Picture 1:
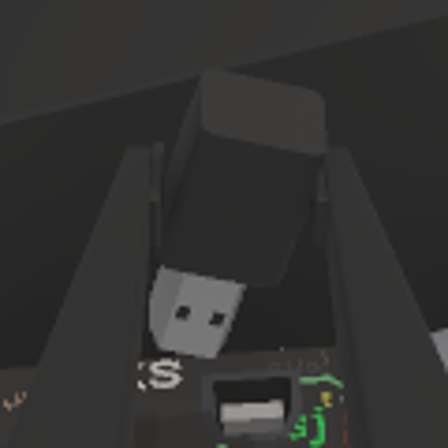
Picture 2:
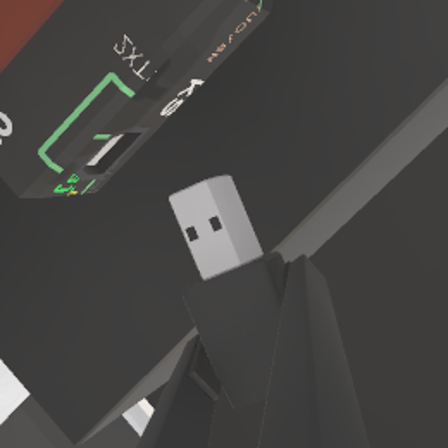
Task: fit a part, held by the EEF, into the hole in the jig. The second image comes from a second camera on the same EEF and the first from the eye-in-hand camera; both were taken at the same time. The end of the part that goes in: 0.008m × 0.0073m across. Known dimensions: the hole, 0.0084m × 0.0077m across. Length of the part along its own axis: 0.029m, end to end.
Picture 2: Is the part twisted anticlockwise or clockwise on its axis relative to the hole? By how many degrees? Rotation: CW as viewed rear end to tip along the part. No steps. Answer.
clockwise, 1°

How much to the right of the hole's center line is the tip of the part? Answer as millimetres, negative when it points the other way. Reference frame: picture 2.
6

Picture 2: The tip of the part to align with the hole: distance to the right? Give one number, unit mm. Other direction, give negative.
-6

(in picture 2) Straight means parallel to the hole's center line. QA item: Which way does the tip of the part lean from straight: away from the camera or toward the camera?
The tip leans 7° toward the camera.

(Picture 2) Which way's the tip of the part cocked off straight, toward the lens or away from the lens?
Toward

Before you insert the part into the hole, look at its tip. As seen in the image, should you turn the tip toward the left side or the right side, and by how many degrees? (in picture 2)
The left side, 18 degrees

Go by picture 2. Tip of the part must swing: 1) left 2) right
1
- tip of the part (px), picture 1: x=186, y=330
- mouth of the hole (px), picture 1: x=252, y=406
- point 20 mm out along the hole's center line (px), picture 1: x=237, y=269
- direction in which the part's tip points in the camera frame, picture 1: [-0.26, 0.74, 0.62]
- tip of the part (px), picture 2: x=195, y=186
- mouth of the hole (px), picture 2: x=109, y=153
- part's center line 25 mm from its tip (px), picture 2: x=268, y=358
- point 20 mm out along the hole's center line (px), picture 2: x=206, y=265
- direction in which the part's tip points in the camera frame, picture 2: [-0.38, -0.92, -0.09]
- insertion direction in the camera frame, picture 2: [-0.66, -0.75, 0.02]
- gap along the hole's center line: 11 mm
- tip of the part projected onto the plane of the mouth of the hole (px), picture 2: x=141, y=123
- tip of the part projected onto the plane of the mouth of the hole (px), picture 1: x=196, y=404

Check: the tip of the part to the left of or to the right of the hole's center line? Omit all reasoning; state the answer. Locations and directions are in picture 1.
left

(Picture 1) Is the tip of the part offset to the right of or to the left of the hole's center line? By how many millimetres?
left, 6 mm
